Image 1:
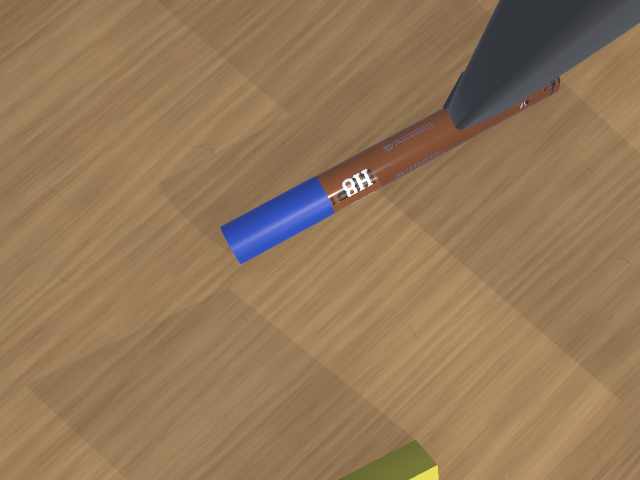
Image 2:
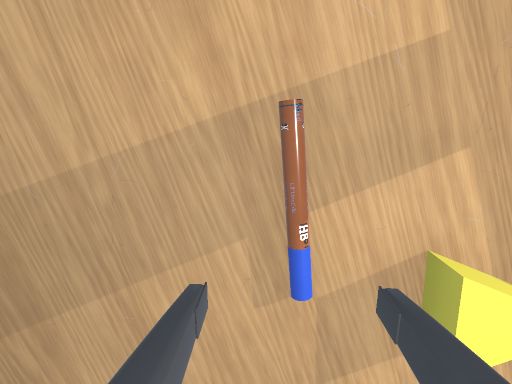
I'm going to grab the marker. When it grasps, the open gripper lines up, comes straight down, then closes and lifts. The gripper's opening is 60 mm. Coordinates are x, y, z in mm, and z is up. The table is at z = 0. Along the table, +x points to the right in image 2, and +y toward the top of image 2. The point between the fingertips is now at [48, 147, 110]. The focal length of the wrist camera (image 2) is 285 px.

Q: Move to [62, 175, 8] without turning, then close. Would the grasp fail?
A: No.

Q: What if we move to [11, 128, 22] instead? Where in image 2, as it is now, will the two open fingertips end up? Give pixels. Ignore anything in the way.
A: [180, 244] and [268, 246]

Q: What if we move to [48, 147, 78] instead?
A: [221, 255] and [350, 258]

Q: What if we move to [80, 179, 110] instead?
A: [299, 209] and [485, 212]

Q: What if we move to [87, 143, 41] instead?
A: [296, 235] and [398, 237]
